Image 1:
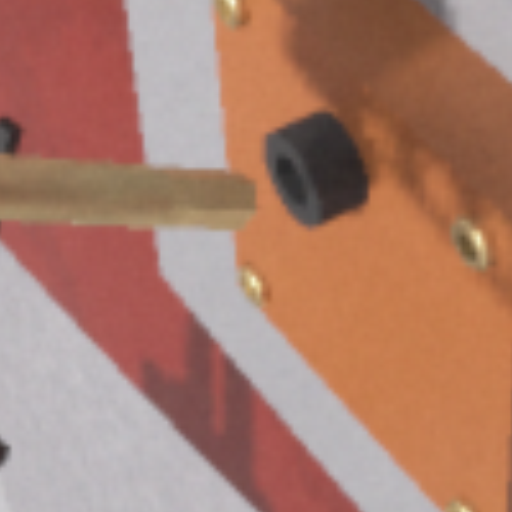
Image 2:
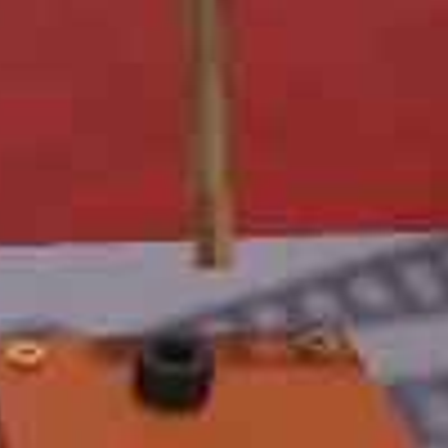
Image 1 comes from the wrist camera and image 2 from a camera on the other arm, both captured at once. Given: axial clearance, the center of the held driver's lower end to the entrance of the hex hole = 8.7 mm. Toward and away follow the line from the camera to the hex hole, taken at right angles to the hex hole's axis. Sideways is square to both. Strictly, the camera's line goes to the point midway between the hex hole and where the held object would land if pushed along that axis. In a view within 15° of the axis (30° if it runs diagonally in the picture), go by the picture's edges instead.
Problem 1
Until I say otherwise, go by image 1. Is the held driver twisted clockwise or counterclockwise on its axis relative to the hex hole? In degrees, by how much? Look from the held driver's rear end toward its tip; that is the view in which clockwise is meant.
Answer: Can't tell exactly from this view: probably between 21° clockwise and 19° counterclockwise. A closer look or another angle would help.
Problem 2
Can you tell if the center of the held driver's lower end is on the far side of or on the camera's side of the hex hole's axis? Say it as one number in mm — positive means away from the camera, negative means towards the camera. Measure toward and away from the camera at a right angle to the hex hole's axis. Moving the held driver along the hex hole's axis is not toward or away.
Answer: -9
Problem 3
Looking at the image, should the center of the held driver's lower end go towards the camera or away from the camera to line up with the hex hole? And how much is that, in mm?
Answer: Away, 9 mm
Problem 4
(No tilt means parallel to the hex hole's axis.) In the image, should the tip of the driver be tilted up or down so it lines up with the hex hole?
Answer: up
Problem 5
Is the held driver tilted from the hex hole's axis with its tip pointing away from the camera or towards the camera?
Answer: Away
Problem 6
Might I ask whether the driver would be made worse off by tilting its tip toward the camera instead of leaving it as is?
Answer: No
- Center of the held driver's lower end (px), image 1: (242, 200)
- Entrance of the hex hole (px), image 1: (291, 181)
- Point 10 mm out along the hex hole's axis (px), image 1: (203, 222)
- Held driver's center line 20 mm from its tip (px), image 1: (58, 191)
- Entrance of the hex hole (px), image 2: (175, 352)
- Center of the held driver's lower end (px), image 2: (214, 268)
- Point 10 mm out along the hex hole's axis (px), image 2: (186, 287)
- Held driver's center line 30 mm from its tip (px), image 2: (205, 38)
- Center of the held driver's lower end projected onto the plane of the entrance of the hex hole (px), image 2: (205, 323)
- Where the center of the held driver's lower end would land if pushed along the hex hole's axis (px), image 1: (321, 162)
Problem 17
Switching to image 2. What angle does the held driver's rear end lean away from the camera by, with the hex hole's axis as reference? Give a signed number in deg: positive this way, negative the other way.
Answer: 29
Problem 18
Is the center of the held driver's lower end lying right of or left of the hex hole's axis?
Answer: Right
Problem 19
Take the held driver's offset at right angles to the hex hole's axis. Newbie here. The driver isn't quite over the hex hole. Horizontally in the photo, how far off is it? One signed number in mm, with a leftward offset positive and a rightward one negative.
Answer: -3 mm
